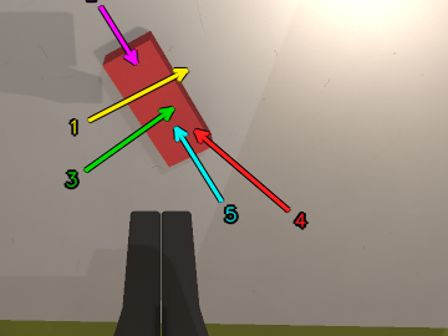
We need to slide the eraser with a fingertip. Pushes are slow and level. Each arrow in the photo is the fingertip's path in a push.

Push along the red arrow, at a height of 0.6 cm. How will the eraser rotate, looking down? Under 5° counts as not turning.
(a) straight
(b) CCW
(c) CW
a
